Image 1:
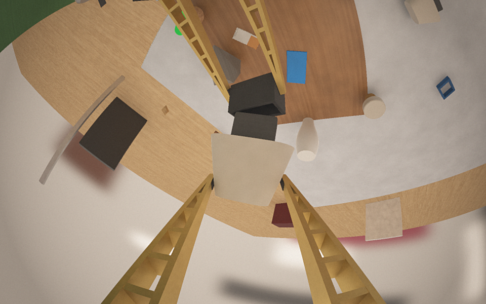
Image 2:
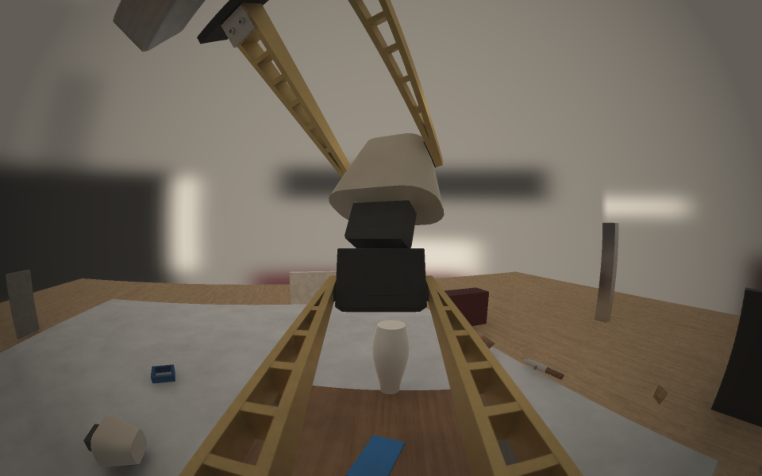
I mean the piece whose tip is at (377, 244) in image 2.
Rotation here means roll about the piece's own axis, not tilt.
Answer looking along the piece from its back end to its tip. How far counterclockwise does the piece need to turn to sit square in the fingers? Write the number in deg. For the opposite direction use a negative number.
-8.8
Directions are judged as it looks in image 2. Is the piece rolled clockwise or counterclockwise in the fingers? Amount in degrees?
8.8 degrees clockwise
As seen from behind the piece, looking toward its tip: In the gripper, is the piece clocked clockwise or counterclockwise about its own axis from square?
counterclockwise
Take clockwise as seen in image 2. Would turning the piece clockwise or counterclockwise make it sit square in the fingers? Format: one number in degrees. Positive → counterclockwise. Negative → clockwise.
8.8
